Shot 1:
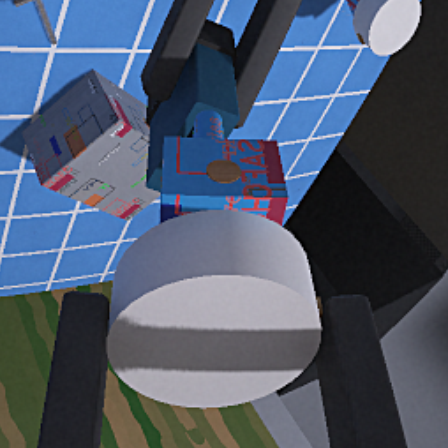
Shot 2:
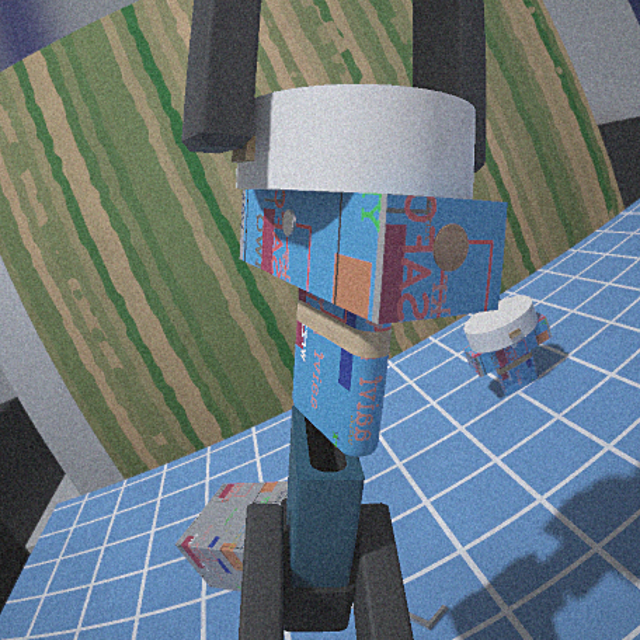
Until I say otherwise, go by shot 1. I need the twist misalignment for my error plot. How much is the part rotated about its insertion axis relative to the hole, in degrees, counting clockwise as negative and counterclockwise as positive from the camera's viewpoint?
22°
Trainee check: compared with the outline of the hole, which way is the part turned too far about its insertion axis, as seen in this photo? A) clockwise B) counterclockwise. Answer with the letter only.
B
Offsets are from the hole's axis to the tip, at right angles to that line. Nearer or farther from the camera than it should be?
nearer
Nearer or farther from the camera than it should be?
nearer
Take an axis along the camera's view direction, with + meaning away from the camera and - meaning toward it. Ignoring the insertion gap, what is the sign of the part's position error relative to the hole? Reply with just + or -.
-
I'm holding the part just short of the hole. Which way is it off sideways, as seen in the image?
Right.
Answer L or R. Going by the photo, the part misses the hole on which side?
R
